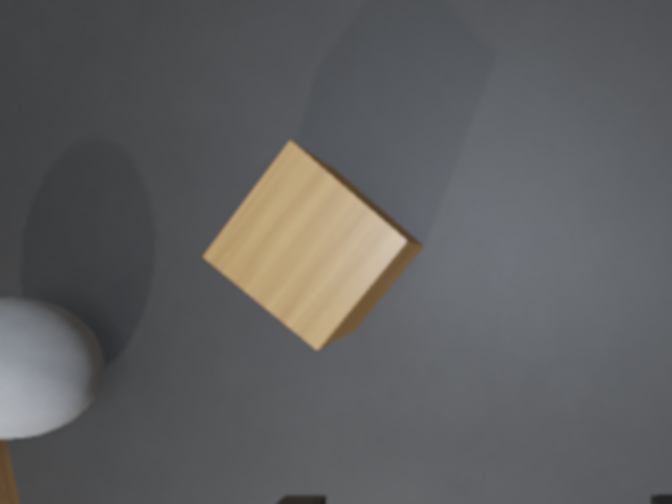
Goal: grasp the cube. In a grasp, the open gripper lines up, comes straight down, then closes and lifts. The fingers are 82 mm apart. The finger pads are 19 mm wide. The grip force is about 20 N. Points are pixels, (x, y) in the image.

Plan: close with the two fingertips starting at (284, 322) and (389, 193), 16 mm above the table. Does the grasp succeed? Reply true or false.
true
